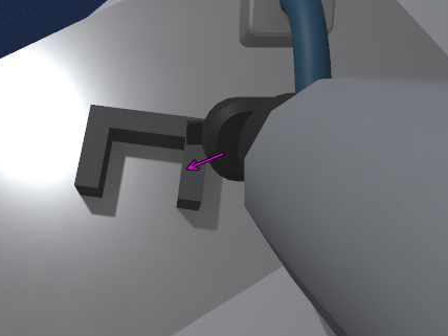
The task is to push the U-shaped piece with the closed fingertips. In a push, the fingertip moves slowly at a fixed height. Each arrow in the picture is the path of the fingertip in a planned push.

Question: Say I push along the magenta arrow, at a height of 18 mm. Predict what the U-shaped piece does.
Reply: It slides, and turns clockwise by about 10° (seen from above).

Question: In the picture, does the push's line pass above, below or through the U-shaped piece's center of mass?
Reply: Below it

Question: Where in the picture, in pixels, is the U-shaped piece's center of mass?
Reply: (146, 148)

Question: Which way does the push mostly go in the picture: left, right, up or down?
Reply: left
